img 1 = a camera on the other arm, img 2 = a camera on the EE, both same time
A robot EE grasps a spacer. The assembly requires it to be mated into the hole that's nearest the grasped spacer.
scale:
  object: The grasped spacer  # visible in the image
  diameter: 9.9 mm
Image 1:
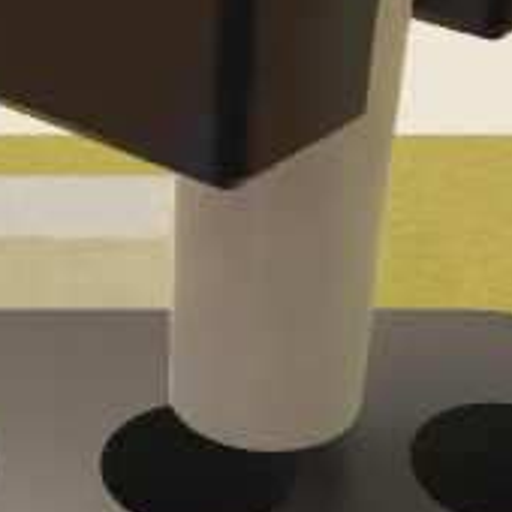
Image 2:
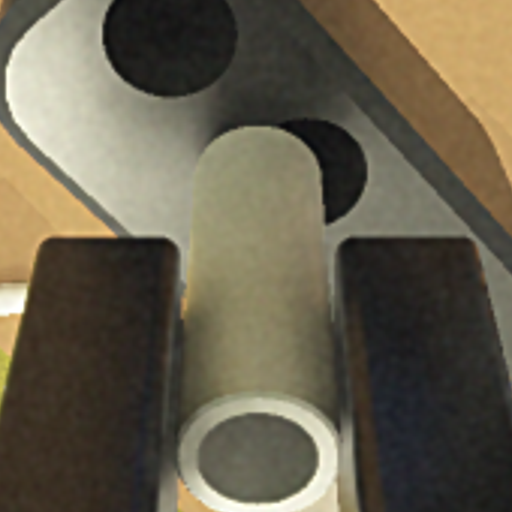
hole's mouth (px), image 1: [198, 464]
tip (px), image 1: [264, 393]
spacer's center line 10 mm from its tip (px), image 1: [277, 219]
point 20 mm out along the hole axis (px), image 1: [210, 109]
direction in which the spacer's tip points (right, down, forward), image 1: [-0.01, 0.79, 0.61]
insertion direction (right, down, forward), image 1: [0.00, 0.76, 0.65]
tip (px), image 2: [257, 181]
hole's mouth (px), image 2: [304, 175]
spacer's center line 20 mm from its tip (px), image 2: [257, 337]
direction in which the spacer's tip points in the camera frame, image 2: [-0.01, -0.53, 0.85]
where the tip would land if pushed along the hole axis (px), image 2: [255, 164]
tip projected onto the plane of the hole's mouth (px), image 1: [261, 436]
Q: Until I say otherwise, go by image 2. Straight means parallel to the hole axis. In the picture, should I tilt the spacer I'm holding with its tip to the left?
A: Yes
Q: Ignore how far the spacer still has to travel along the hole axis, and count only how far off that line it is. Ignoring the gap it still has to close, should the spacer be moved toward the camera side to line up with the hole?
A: No
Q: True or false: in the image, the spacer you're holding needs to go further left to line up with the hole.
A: False
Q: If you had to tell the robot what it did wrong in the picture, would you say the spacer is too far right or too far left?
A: I'd say it's too far left.
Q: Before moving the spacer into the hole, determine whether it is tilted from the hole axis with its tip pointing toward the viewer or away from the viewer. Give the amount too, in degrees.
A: 1.3° toward
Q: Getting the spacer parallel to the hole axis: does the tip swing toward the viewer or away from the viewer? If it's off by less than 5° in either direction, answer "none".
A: none
